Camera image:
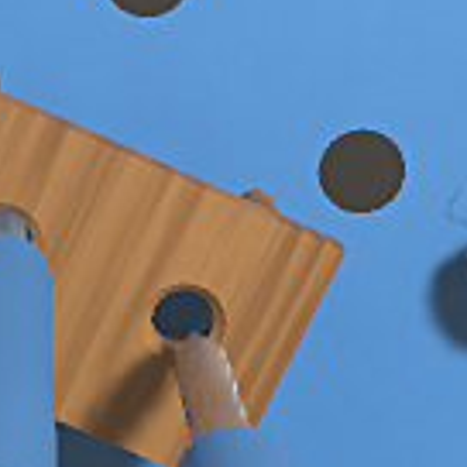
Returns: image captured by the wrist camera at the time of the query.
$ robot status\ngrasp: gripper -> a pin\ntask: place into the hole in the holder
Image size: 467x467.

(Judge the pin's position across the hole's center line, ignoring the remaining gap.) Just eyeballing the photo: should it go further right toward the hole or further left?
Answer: It should go further left.
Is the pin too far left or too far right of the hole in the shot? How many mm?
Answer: Right, 1 mm
